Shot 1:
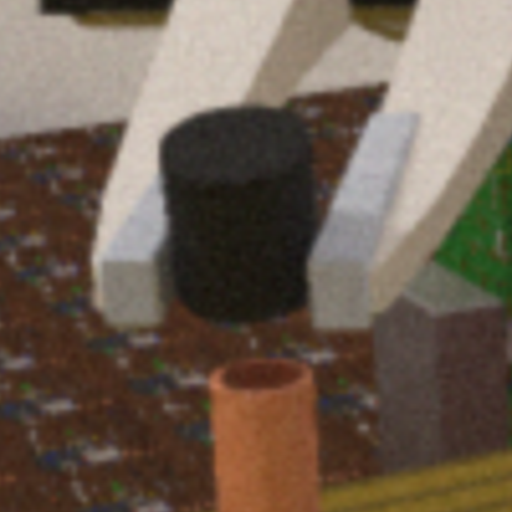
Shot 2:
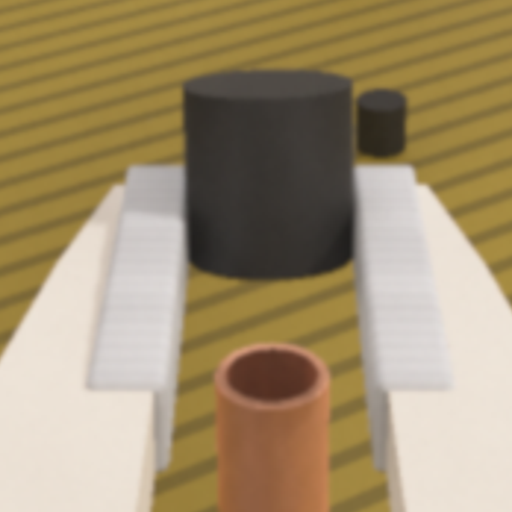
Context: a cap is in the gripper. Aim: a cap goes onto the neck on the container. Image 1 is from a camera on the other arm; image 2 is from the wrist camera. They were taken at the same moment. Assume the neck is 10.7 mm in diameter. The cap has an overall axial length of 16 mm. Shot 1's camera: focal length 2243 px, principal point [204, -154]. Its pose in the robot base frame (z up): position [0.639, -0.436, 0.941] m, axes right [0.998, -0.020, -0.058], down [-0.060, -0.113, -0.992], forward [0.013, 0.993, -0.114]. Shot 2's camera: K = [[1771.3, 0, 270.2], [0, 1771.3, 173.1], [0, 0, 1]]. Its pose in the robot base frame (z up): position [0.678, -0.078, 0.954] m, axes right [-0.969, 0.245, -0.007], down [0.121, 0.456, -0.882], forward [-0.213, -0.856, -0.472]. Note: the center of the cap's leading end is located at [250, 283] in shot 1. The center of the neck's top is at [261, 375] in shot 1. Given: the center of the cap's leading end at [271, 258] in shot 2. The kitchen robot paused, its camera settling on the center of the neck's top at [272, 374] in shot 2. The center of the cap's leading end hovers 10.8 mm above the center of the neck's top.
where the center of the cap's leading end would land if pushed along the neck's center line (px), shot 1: [256, 385]
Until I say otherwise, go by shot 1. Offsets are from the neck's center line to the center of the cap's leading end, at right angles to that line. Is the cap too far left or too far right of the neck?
left
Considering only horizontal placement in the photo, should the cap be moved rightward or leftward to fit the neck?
It should be moved rightward.
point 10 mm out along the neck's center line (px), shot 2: [271, 282]
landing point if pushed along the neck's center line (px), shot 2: [272, 356]
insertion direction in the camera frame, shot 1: [0.06, 0.99, 0.11]
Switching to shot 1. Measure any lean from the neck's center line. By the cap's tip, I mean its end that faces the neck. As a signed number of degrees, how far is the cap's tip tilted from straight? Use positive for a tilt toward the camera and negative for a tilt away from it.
-15.2°
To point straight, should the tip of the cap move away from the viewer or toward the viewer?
toward
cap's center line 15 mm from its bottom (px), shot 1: [235, 154]
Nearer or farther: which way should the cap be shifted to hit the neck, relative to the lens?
Farther
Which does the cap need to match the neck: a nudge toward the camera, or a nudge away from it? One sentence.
It needs a nudge away from the camera.
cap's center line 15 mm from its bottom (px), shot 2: [267, 98]
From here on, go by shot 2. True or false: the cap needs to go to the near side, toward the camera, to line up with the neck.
True
